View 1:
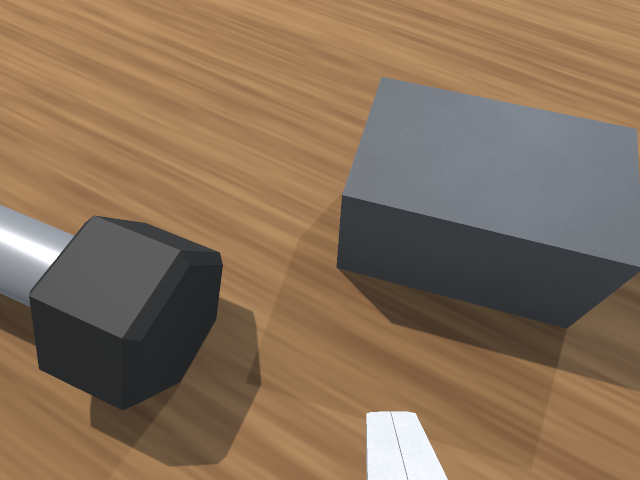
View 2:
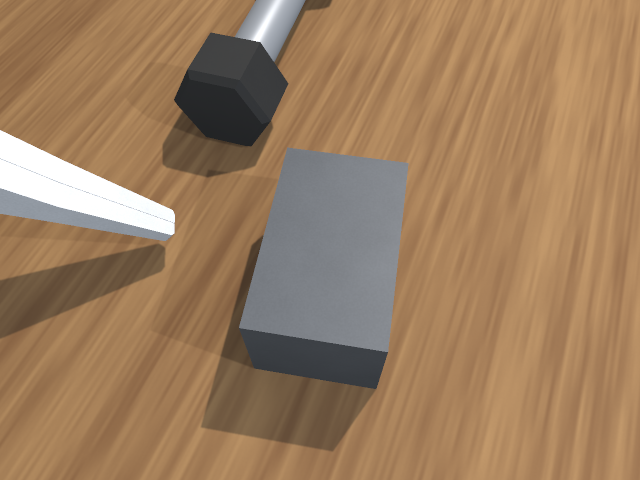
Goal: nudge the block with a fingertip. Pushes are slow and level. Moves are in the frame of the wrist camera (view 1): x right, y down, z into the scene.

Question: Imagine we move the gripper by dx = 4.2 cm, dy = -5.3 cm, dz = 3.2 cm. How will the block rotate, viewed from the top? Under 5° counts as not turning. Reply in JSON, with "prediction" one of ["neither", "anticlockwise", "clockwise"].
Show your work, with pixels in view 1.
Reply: The push goes from (389, 418) to (499, 227).
In view 1, it goes mostly up.
The center of mass is at (474, 203). Projected to the push's height, it's at (468, 216).
The push's line passes right of the center of mass.
Pushing up, right of the center of mass, turns it counterclockwise.
Answer: {"prediction": "anticlockwise"}
